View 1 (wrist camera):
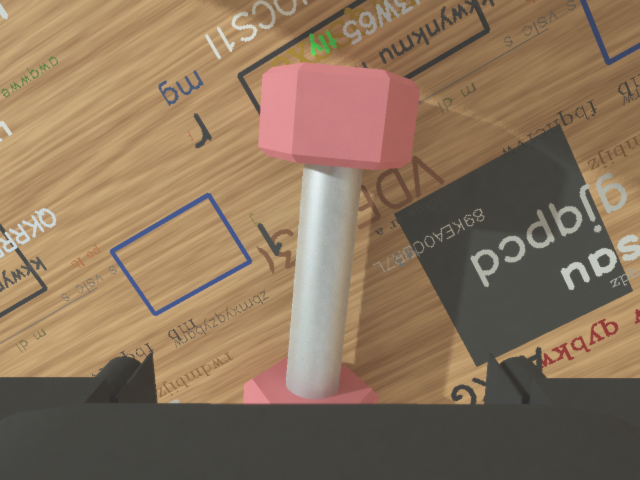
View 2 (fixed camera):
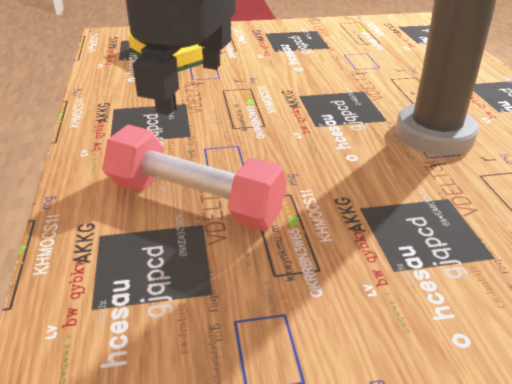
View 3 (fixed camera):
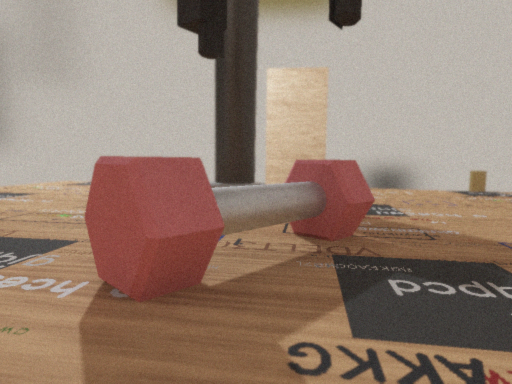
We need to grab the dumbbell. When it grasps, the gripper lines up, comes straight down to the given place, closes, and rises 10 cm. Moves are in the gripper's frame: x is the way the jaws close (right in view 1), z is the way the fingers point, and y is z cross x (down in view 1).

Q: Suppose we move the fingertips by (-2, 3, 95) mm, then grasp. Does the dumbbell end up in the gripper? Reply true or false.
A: true

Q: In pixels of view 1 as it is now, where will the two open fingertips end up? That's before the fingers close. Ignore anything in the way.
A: (229, 272) and (409, 272)

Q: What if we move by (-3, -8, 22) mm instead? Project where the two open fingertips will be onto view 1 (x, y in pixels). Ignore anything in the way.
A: (170, 313) and (451, 313)

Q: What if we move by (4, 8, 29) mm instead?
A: (204, 354) and (465, 354)

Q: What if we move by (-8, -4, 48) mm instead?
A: (181, 294) and (415, 294)

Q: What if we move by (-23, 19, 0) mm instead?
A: (69, 446) and (385, 448)
